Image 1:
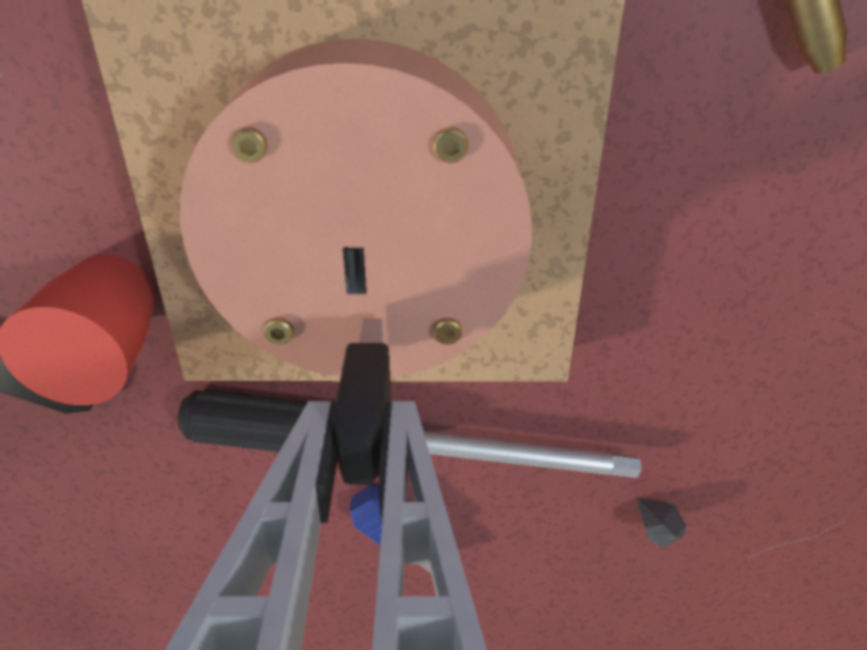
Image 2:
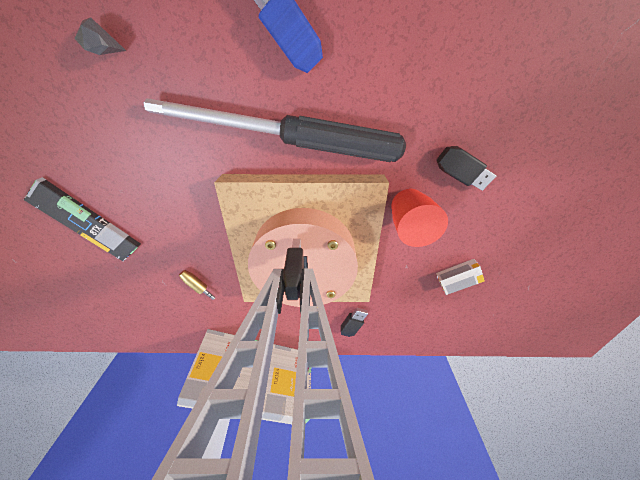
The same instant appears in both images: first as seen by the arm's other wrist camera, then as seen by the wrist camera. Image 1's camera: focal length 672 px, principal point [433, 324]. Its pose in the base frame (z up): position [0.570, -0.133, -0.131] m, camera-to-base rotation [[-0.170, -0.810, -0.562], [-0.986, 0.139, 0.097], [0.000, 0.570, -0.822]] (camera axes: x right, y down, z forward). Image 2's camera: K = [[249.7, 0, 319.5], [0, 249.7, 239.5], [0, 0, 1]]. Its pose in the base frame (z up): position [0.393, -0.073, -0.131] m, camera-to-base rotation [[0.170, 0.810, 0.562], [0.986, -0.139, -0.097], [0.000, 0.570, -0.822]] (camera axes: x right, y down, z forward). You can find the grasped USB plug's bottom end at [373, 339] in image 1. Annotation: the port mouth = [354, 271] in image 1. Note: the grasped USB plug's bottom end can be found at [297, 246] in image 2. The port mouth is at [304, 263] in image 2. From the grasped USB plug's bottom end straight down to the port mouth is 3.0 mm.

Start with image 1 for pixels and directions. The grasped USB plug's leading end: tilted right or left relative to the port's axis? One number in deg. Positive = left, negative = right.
0

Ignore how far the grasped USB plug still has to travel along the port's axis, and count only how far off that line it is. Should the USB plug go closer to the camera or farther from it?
Closer

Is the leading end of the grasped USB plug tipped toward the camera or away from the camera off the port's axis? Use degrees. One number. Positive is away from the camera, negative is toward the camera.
0
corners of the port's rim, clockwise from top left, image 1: [341, 246], [364, 246], [367, 294], [346, 294]
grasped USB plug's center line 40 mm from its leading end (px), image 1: [356, 465]
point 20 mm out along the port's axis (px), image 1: [345, 322]
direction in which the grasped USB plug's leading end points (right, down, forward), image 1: [0.01, -0.57, 0.82]
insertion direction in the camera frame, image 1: [0.00, -0.57, 0.82]
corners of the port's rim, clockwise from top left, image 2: [300, 256], [307, 256], [308, 270], [300, 270]
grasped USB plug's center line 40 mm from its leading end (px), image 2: [291, 293]
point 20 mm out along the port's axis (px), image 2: [302, 284]
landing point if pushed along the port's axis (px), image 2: [297, 243]
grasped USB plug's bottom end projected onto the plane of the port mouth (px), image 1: [374, 331]
